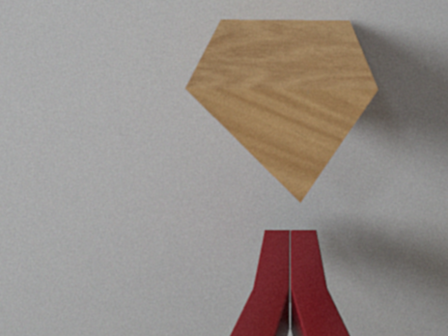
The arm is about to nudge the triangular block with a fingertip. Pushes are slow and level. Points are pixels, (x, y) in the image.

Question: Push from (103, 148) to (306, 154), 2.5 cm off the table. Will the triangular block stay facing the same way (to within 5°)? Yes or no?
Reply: No
